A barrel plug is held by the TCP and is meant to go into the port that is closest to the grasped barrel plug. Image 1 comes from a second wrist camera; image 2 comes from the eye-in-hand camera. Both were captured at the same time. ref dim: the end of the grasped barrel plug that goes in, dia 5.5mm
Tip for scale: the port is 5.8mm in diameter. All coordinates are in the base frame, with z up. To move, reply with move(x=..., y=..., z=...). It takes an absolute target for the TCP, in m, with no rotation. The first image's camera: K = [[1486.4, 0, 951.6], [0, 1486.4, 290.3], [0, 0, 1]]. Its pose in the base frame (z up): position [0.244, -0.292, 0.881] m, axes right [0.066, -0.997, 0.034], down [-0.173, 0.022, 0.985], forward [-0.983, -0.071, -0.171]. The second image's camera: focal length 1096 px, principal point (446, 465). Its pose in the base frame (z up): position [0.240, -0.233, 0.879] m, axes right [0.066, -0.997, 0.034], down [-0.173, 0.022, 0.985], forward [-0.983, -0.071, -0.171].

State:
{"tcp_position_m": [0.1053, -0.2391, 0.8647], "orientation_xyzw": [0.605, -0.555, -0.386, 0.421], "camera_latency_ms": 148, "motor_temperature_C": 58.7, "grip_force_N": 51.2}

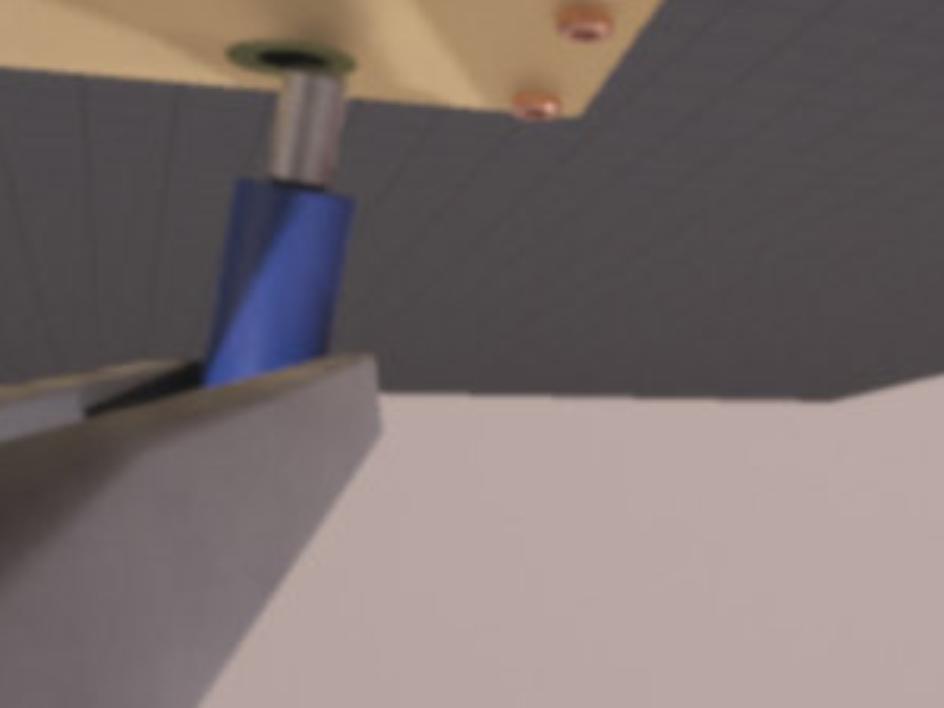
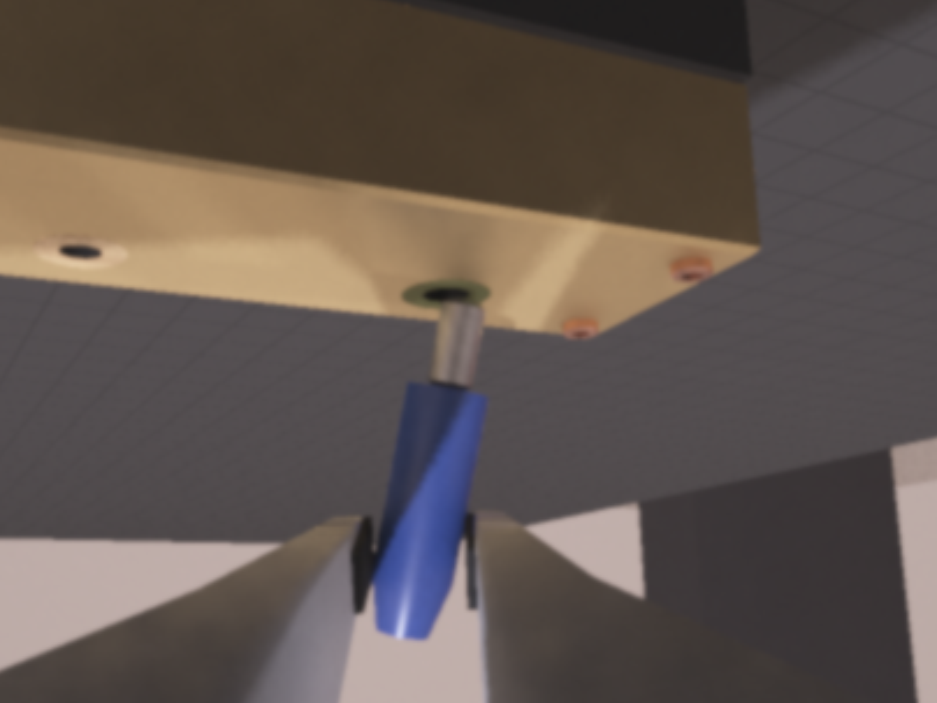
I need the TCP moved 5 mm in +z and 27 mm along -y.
move(x=0.1053, y=-0.2661, z=0.8697)

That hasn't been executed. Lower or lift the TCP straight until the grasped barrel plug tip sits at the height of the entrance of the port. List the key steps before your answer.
Now at [0.1053, -0.2391, 0.8647]
Move by [0.0000, 0.0000, -0.0007]
x: 0.1053 + 0.0000 = 0.1053
y: -0.2391 + 0.0000 = -0.2391
z: 0.8647 - 0.0007 = 0.8640
Answer: move(x=0.1053, y=-0.2391, z=0.8640)
